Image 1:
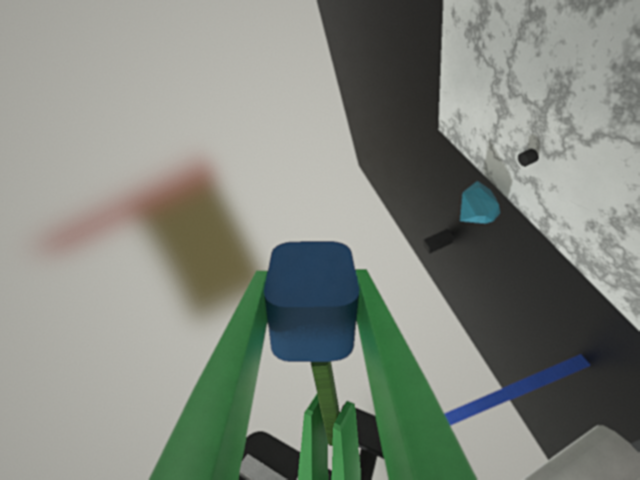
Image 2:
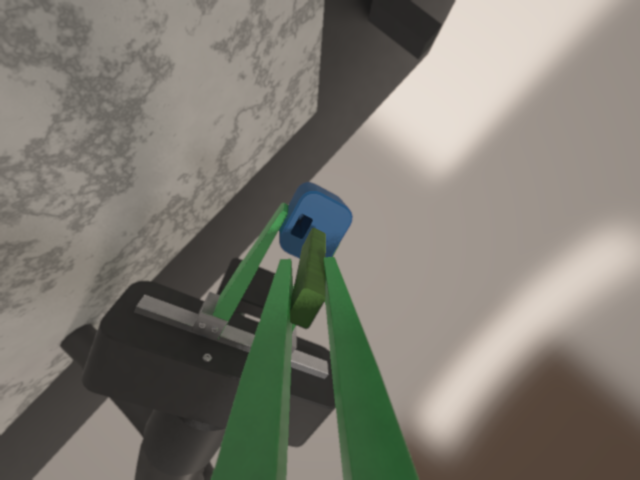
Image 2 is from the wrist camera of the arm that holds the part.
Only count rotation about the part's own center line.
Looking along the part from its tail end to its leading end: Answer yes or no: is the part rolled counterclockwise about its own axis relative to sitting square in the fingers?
No
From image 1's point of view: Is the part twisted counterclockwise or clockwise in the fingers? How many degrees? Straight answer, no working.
Counterclockwise, 28°
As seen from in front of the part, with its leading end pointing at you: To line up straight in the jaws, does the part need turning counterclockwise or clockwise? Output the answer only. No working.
Clockwise
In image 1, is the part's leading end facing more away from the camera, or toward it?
Toward
